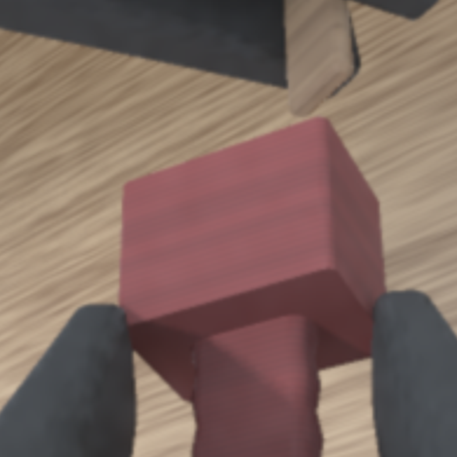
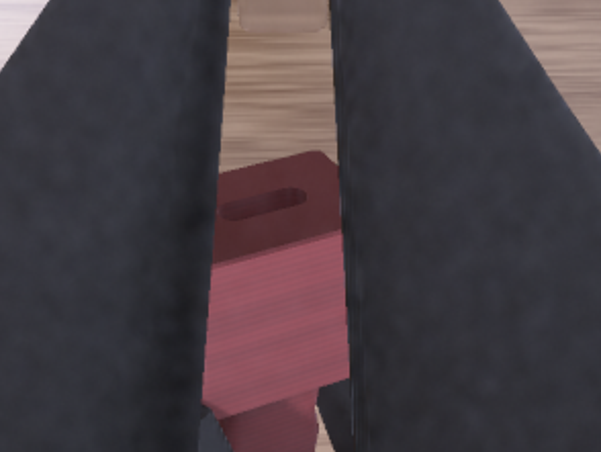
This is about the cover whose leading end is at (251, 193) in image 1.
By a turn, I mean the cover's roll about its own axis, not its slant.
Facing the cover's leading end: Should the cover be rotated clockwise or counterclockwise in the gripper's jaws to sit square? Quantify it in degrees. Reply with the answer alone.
Counterclockwise, 23°

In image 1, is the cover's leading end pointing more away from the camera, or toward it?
Away

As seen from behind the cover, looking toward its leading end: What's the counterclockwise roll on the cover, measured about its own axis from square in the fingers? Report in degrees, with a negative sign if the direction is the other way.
+23

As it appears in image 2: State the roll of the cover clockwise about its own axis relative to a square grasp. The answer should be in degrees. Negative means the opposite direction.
+23

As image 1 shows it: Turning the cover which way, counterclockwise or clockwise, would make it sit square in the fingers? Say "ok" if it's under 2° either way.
Clockwise
